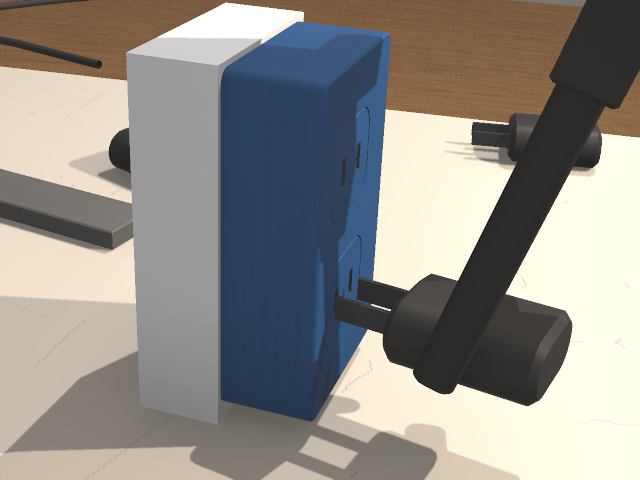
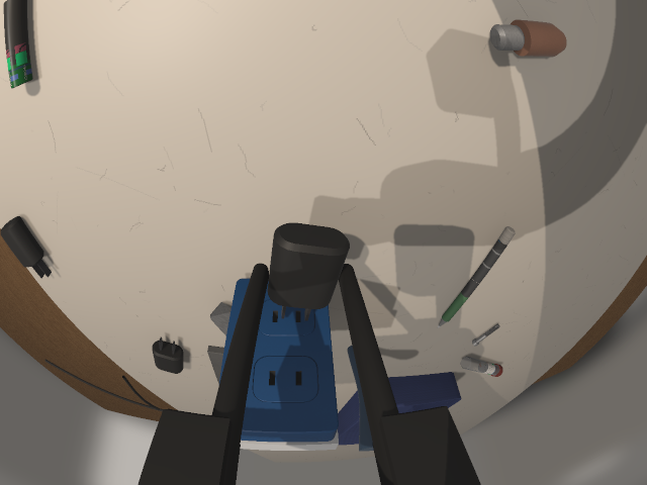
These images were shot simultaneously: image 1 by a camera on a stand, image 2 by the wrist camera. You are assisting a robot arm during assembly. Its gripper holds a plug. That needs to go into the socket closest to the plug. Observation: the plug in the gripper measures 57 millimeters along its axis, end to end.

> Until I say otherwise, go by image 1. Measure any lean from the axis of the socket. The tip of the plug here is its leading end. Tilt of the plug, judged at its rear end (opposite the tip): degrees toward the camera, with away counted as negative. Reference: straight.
8.7°
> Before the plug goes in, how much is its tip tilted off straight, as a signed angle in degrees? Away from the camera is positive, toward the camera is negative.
+8.7°
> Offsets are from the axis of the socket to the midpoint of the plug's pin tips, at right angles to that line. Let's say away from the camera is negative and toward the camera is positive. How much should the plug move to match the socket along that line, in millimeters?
-4.3 mm
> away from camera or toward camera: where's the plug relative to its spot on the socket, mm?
toward camera, 4.3 mm
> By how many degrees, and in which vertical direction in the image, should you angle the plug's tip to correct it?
4.9° down
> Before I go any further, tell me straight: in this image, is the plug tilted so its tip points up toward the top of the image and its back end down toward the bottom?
Yes
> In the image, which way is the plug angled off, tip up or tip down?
Tip up
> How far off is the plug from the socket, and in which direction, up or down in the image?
1.4 mm down
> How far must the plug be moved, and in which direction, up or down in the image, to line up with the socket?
1.4 mm up
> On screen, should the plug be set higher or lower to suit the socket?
higher
